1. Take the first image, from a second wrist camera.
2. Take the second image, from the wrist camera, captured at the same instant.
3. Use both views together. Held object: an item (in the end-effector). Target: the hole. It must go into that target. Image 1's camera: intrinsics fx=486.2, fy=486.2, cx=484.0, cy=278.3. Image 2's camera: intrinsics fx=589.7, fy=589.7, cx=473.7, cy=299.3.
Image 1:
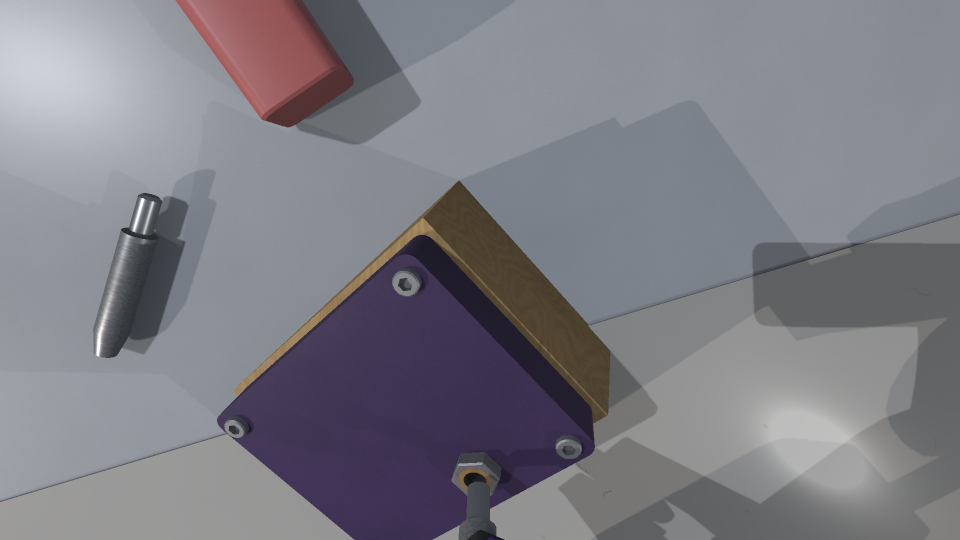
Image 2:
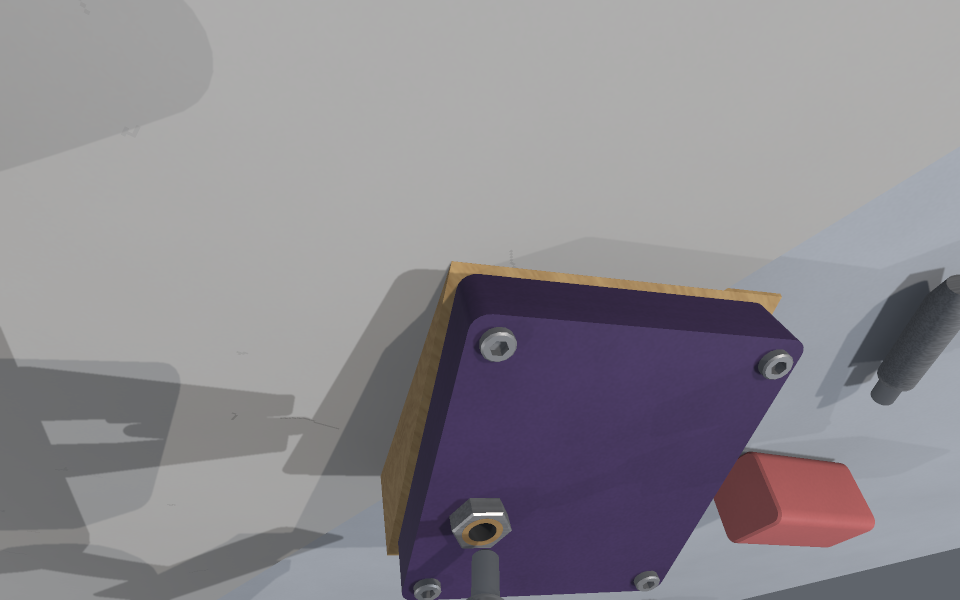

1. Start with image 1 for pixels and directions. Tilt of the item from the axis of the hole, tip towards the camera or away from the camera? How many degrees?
6.1 degrees towards
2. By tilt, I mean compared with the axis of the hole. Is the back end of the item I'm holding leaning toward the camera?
No.
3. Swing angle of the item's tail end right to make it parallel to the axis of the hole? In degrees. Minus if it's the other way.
-8.9
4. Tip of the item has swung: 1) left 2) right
1
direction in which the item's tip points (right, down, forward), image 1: [0.01, -0.52, 0.85]
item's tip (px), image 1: (478, 485)
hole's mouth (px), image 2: (482, 532)
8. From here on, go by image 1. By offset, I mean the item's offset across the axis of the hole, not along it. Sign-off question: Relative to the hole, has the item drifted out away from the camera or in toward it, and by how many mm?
In toward the camera, 2.4 mm
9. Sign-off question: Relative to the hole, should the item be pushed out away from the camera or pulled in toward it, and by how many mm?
Out away from the camera, 2.4 mm
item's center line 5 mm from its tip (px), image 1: (478, 504)
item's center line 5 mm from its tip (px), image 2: (485, 577)
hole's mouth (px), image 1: (475, 481)
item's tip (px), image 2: (485, 554)
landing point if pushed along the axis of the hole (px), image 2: (482, 540)
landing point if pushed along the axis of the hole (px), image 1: (481, 475)
